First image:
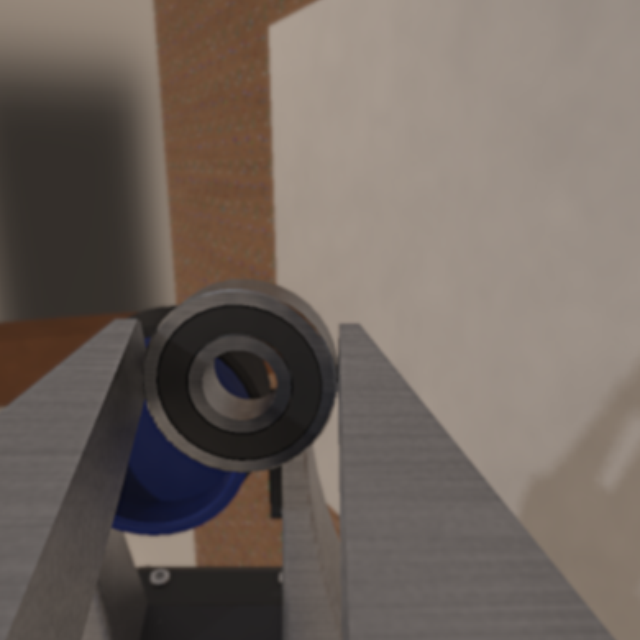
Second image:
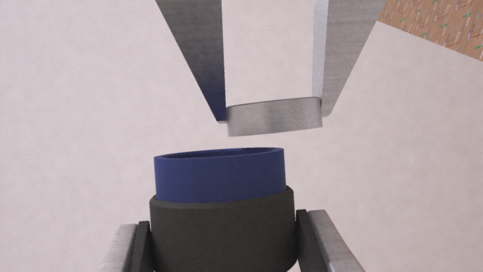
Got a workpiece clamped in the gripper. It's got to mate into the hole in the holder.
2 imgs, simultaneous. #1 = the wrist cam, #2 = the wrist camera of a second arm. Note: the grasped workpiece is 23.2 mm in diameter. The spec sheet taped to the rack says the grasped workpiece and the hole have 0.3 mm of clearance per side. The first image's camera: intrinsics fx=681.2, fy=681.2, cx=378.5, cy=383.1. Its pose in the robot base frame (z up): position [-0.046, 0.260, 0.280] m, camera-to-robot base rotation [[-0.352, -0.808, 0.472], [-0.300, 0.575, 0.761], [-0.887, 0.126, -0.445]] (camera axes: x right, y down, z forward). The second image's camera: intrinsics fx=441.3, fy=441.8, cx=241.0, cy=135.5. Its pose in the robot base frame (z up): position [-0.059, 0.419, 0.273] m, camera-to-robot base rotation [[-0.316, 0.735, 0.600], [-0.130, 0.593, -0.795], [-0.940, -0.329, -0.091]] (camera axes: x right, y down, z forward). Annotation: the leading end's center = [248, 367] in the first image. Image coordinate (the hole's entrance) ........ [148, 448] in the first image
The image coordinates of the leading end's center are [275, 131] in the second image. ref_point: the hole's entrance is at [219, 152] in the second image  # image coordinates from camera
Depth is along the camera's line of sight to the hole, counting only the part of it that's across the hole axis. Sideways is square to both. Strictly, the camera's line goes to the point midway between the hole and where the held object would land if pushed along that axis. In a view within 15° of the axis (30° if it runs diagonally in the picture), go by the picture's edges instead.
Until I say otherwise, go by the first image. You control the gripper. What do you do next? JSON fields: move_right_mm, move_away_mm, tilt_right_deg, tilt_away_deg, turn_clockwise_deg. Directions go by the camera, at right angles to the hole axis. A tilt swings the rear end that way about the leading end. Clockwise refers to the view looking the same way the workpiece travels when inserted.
{"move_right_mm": -7.1, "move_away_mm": 18.0, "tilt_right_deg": 2, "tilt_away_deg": -1, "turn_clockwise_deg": 0}
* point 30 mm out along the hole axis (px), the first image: [74, 574]
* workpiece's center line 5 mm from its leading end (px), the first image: [242, 379]
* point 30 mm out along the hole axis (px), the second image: [210, 11]
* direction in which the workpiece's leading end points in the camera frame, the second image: [0.11, 0.99, 0.03]
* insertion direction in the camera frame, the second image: [0.06, 1.00, 0.03]
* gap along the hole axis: 3.4 mm
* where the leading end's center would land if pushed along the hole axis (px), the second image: [276, 145]
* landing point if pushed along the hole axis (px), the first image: [251, 360]
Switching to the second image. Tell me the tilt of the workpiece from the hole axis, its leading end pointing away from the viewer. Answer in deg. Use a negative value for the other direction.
0
